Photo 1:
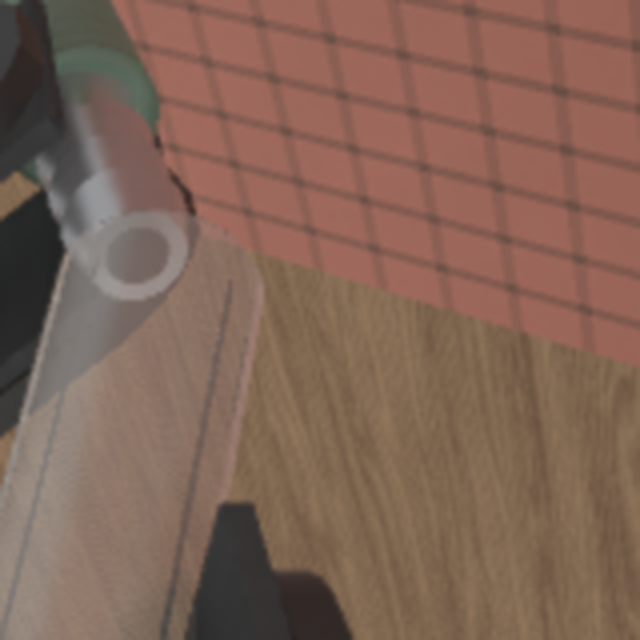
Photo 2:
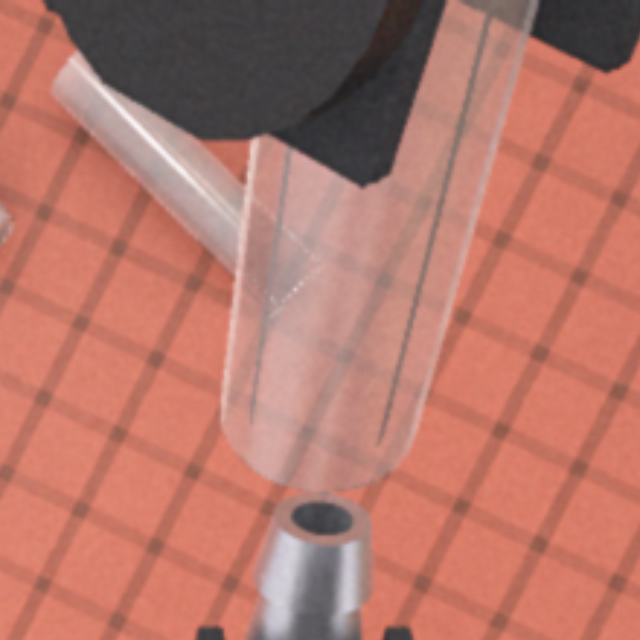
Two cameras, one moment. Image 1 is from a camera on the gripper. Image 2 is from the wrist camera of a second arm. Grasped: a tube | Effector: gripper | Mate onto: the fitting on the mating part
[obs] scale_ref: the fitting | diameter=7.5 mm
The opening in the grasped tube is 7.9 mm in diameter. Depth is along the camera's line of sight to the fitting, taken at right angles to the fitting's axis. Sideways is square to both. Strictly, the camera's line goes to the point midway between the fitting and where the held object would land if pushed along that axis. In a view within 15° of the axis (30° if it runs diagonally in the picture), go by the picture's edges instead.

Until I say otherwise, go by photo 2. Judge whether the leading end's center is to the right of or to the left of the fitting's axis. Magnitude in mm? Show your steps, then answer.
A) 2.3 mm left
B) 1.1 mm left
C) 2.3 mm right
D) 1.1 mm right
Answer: Leading end at (317, 416), fitting at (322, 518)
Gap along the axis ≈ 6.4 mm
Pushed straight on, it lands at (304, 510)
Its miss has a component of 19.2 px to the left
Scale that way ≈ 16.9 px/mm
Offset = 19.2 / 16.9 = 1.1 mm
So: B
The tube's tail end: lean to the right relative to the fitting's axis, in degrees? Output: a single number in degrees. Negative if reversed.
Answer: +2
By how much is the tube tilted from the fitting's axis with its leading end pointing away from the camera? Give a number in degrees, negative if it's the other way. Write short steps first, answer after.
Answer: If it were straight, the tube would be seen about 61° from end-on
It's seen about 39° from end-on
Its tail end leans 61 - 39 = 22° nearer to the camera, so its leading end points further from the camera
So: +22
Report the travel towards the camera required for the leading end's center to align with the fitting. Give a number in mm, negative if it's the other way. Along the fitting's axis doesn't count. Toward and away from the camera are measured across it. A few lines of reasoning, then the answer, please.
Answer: Photo 2: leading end at (317, 416), fitting at (322, 518)
Photo 1: leading end at (160, 287), fitting at (137, 255)
Let g be the gap along the axis, d the offset away from photo 2's camera, and s the offset to the right in photo 2
s ≈ -1.1 mm
In photo 2 it looks 5.8 mm out along the axis: 0.85 g + 0.53 d = 5.8
In photo 1 it looks 0.5 mm across the axis (right is positive): 1.0 d + 0.09 s = 0.5
Solving: g = 6.5 mm, d = 0.6 mm
So: +0.6
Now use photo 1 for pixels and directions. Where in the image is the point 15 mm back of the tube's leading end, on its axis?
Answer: (119, 470)
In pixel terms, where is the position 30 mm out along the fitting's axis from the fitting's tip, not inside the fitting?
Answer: (257, 537)
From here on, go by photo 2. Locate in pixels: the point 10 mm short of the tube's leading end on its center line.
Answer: (341, 296)
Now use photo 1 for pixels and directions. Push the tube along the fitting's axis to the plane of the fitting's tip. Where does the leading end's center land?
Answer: (138, 236)
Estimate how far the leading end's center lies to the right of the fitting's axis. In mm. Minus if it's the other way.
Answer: +0.5
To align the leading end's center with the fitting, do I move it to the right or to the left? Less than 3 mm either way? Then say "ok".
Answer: ok
